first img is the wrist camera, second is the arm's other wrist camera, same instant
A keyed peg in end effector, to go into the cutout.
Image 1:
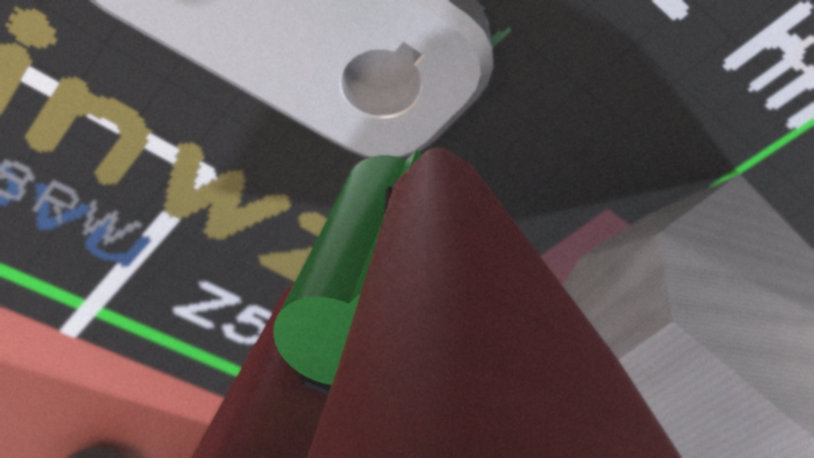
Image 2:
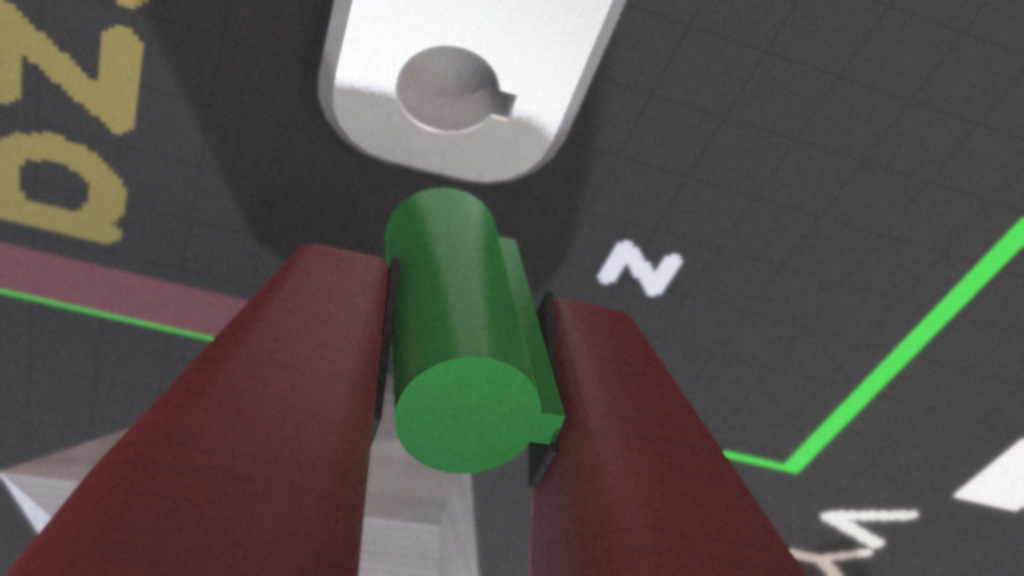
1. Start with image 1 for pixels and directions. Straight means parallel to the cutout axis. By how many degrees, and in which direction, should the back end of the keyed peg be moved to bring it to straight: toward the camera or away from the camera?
11.8°, away from the camera
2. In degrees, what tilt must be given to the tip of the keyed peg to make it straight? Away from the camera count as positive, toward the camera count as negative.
-11.8°
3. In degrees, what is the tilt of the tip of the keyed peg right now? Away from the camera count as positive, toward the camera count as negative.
+11.8°
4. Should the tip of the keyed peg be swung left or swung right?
It should be swung left.
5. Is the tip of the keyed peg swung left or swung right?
It's swung right.
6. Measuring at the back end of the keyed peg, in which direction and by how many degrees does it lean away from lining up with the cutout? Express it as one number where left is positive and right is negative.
+11.1°
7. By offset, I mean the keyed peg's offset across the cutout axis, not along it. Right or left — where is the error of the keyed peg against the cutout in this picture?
Right
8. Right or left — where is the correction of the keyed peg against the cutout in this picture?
Left
